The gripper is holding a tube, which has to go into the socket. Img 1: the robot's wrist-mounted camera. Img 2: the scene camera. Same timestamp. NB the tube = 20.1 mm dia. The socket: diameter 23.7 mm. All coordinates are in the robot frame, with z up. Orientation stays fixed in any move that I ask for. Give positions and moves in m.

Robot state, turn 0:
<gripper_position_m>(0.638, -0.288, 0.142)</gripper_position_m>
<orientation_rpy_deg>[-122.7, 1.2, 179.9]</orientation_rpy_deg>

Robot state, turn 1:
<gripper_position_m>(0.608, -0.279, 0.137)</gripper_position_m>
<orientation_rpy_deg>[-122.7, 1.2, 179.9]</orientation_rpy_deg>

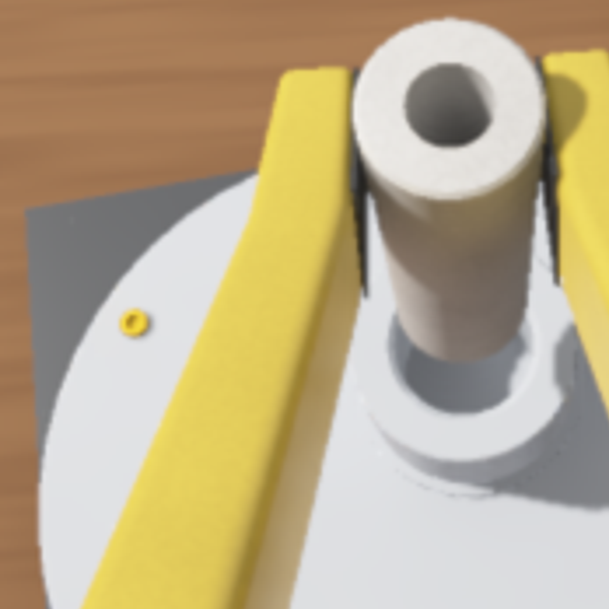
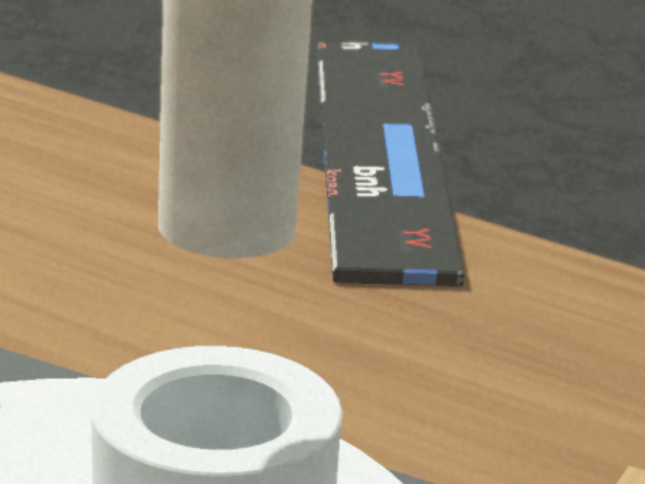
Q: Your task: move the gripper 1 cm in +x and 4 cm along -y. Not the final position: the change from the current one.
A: (0.010, -0.040, 0.000)
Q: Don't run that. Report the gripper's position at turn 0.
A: (0.638, -0.288, 0.142)
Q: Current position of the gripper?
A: (0.608, -0.279, 0.137)
